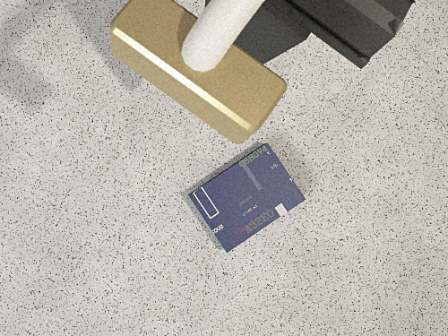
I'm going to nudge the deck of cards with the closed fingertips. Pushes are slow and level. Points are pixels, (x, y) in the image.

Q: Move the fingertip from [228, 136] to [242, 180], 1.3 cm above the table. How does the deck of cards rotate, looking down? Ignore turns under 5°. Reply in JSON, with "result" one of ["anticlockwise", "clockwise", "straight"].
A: {"result": "straight"}
